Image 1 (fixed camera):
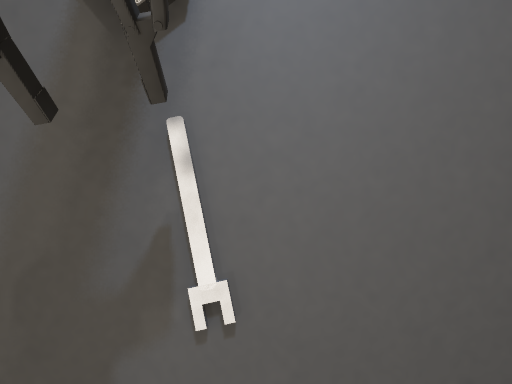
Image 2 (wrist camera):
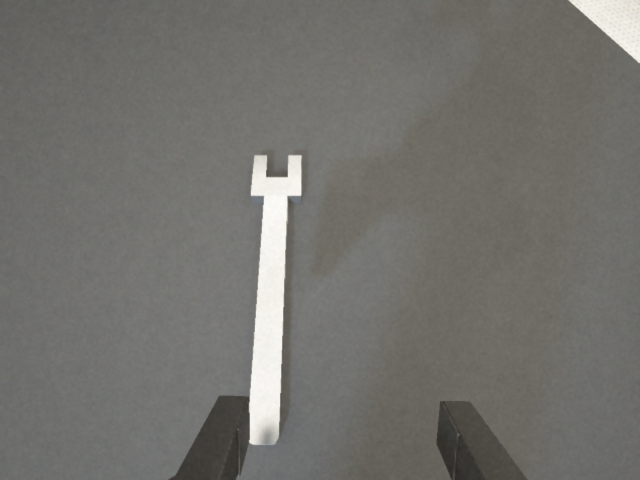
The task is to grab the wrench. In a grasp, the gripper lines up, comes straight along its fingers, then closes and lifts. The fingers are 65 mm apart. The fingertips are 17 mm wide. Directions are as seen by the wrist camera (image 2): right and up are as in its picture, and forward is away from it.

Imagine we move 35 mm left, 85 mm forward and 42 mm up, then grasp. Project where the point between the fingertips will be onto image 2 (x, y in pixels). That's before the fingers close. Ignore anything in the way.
(272, 275)

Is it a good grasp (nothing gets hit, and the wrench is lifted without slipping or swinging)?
Yes
